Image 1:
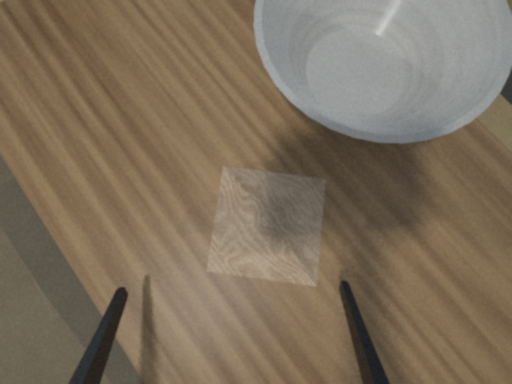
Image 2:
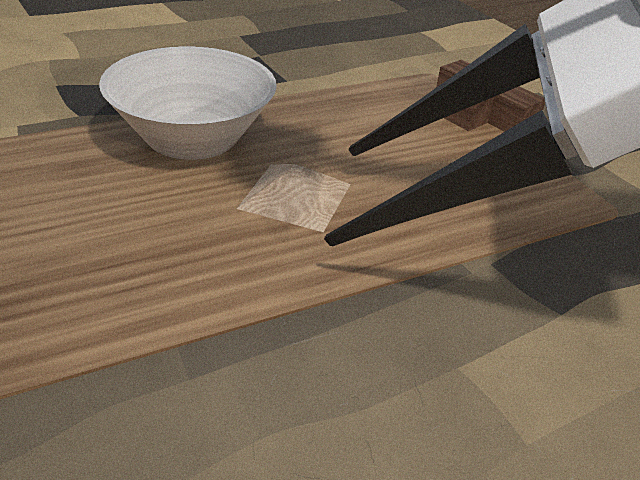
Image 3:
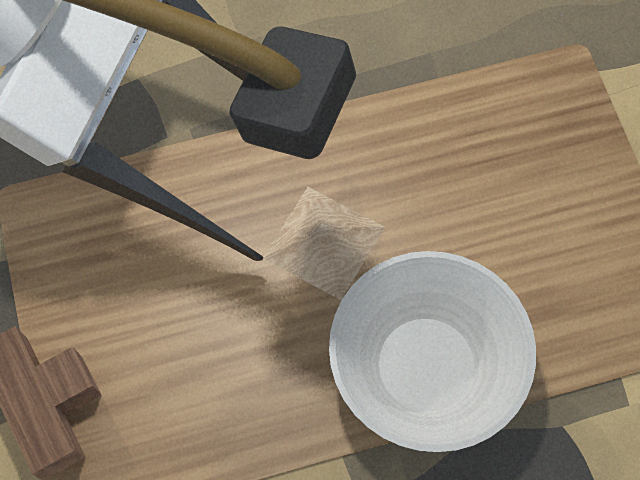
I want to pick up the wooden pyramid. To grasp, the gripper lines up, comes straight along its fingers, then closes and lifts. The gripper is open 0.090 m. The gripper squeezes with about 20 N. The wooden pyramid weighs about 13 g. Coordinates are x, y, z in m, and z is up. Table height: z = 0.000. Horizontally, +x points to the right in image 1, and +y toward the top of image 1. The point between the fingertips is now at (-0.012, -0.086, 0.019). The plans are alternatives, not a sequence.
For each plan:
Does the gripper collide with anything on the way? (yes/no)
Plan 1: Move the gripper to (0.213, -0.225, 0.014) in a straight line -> yes
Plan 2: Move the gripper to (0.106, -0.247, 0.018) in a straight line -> no
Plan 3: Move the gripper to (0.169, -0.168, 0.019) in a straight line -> yes
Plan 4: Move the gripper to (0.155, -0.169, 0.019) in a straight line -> yes
